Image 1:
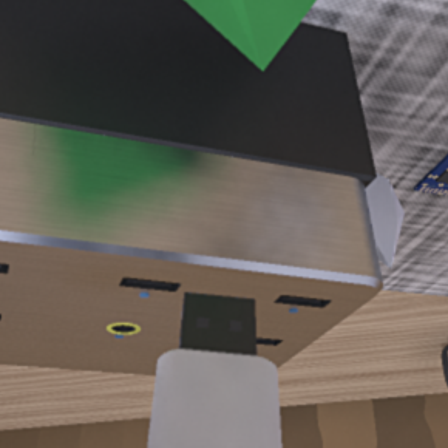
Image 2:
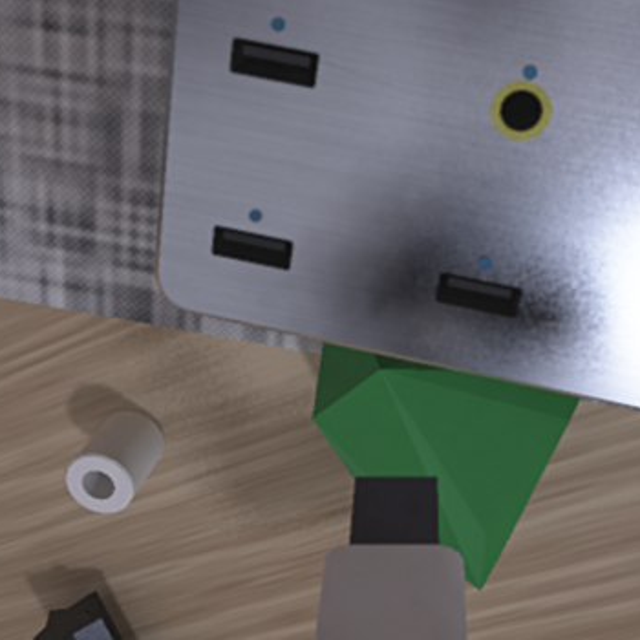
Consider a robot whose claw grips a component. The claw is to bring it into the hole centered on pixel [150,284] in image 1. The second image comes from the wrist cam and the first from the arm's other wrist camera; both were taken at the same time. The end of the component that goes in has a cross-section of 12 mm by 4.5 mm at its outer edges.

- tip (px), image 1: (218, 302)
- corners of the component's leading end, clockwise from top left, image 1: (184, 290), (255, 297), (251, 314), (182, 307)
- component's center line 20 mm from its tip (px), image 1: (214, 423)
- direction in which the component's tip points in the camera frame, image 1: [0.03, -0.55, 0.83]
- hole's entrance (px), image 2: (478, 295)
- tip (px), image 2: (396, 484)
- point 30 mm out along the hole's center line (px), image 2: (476, 408)
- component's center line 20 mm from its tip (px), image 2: (392, 627)
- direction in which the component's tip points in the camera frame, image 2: [0.03, -0.55, 0.83]
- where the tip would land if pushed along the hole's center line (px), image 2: (405, 433)
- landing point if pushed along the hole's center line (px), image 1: (217, 233)
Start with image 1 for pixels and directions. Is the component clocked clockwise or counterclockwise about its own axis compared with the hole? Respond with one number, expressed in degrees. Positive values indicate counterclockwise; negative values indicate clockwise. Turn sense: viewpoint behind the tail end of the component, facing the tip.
12
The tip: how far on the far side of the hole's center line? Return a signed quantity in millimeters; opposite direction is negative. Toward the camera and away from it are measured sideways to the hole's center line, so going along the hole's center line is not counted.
-24
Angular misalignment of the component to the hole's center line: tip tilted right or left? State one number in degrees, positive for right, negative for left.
3
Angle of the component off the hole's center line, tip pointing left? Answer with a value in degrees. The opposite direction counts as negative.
-3
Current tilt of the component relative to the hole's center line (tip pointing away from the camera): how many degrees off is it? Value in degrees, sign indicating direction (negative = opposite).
16
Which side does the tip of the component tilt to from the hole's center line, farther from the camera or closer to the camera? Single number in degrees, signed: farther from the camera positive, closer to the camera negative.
16
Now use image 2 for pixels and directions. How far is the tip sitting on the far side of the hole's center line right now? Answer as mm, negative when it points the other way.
26
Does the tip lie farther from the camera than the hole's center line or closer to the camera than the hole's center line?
farther
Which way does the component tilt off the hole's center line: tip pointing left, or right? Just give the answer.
left
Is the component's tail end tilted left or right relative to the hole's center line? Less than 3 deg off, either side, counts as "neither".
right
